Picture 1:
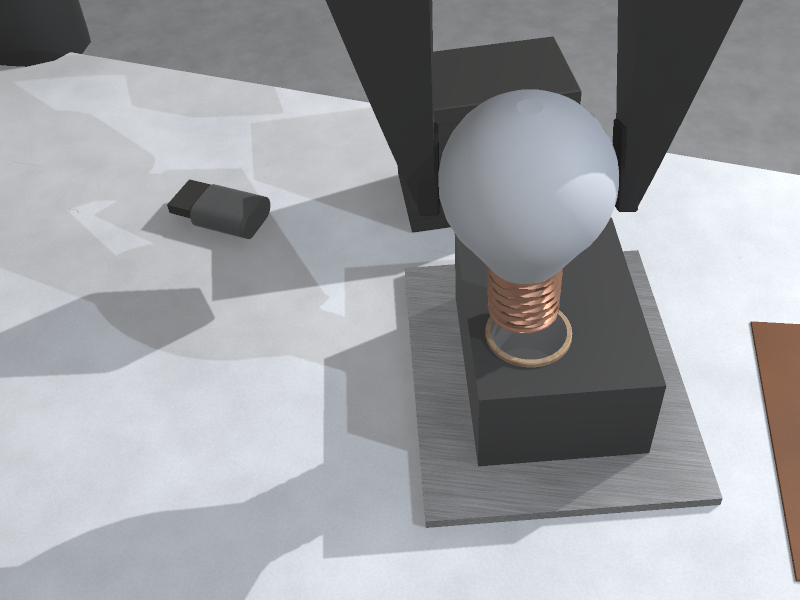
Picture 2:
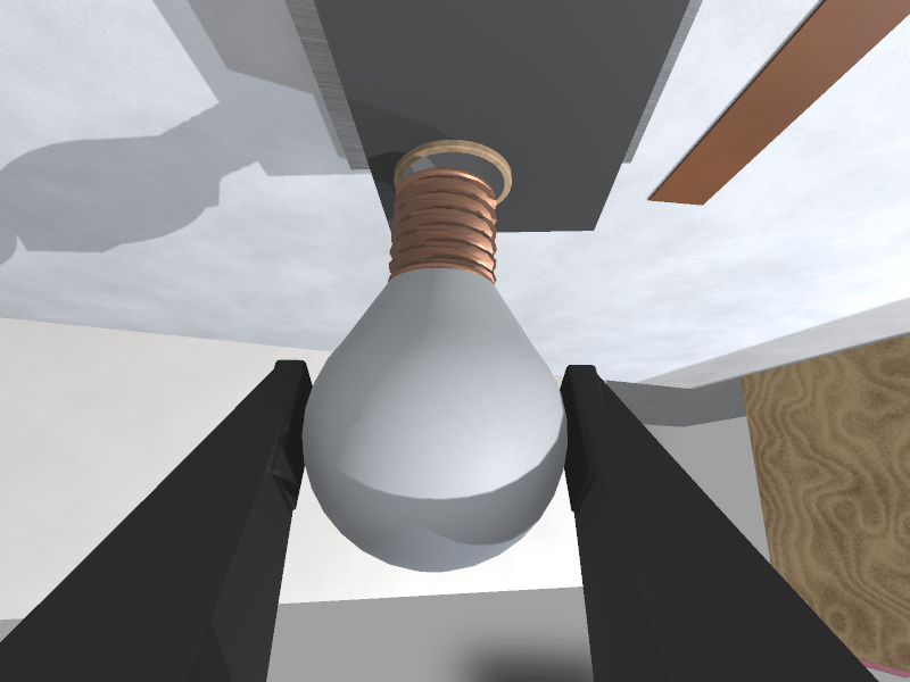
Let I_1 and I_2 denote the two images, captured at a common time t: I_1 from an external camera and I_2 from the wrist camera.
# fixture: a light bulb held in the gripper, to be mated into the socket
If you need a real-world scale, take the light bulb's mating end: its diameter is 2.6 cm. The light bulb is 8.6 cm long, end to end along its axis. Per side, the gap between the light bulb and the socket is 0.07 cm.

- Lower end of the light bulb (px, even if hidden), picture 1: [523, 308]
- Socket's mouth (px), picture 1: [528, 330]
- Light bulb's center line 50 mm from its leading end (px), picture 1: [526, 202]
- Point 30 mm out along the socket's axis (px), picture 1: [533, 271]
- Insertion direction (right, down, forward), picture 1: [0.05, 0.69, 0.73]
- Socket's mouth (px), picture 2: [452, 186]
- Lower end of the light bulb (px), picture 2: [445, 196]
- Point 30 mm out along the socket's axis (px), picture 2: [451, 290]
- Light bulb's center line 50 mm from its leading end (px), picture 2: [437, 391]
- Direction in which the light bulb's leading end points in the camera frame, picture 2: [0.03, -0.95, 0.30]
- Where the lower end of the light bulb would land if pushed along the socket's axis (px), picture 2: [445, 175]
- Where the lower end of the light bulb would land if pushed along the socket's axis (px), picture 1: [522, 320]
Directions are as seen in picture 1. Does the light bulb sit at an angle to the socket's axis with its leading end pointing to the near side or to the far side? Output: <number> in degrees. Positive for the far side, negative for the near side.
0
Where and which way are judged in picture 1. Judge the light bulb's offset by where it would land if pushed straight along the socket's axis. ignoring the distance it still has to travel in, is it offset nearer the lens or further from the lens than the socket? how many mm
further from the lens, 4 mm
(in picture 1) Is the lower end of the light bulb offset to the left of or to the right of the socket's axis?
Left
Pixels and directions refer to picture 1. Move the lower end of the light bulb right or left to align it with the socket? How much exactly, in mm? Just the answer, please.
Right, 2 mm
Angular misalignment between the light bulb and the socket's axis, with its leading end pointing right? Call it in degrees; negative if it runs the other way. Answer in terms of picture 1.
1
